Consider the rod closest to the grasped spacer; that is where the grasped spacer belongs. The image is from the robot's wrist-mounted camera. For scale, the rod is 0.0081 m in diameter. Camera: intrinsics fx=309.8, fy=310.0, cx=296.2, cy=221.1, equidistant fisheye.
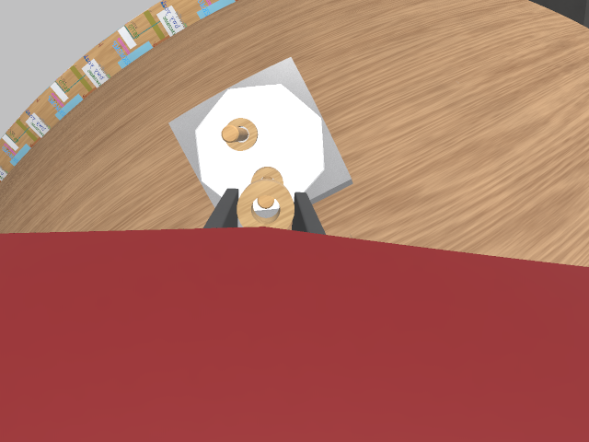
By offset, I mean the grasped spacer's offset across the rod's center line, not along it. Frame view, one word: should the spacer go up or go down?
down
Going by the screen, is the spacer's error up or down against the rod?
The error is up on the screen.
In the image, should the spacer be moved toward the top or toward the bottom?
Bottom
